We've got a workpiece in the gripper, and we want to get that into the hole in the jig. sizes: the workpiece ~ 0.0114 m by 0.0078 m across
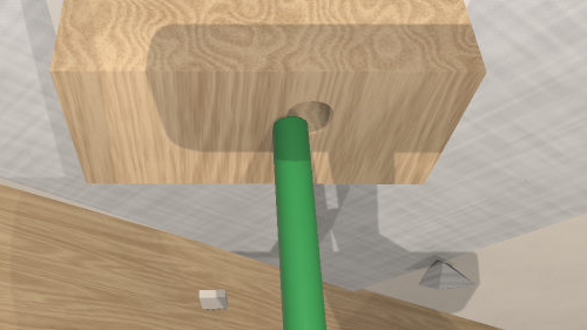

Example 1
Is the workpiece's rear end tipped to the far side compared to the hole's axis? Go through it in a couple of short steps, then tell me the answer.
If it were straight, the workpiece would be seen about 58° from end-on
It's seen about 62° from end-on
Its rear end leans 62 - 58 = 4° to the far side, so its leading end points to the near side
Answer: yes

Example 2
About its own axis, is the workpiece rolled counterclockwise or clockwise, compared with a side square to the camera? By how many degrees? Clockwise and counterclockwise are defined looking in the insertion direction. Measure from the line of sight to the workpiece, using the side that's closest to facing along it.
8 degrees clockwise

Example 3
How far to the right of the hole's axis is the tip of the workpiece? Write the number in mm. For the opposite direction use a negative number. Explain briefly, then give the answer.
Leading end at (289, 127), hole at (308, 118)
Gap along the axis ≈ 0.5 mm
Pushed straight in, it lands at (289, 126)
Its miss has a component of 19.9 px left
Scale that way ≈ 4.42 px/mm
Offset = 19.9 / 4.42 = 4.5 mm
Answer: -4.5

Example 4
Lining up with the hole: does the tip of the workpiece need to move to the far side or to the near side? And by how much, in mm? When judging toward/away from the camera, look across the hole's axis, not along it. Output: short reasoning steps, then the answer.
Leading end at (289, 127), hole at (308, 118)
Gap along the axis ≈ 0.5 mm
Pushed straight in, it lands at (289, 126)
Its miss has a component of 5.7 px to the far side
Scale that way ≈ 2.36 px/mm
Offset = 5.7 / 2.36 = 2.4 mm
Answer: 2.4 mm to the near side
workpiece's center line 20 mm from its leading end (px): (295, 211)
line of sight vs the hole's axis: 57 degrees
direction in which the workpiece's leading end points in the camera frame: [0.00, -0.83, 0.56]
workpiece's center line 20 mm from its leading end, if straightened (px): (296, 208)
